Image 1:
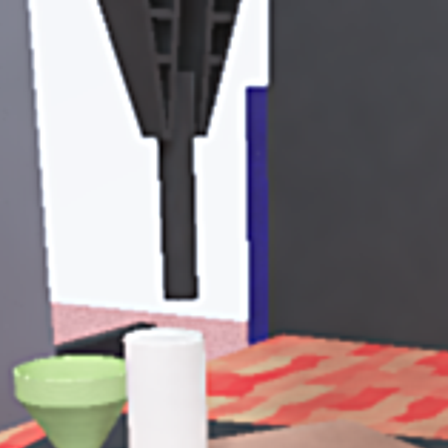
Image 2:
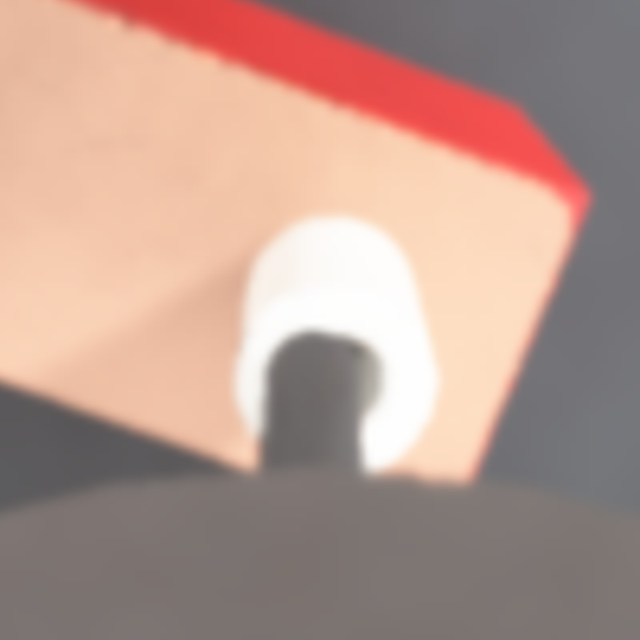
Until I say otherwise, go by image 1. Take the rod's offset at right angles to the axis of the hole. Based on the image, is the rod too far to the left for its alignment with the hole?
No

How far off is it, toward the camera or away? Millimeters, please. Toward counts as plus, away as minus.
+1.0 mm

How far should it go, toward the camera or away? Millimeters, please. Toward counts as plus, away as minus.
-1.0 mm

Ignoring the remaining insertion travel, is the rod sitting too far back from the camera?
No.
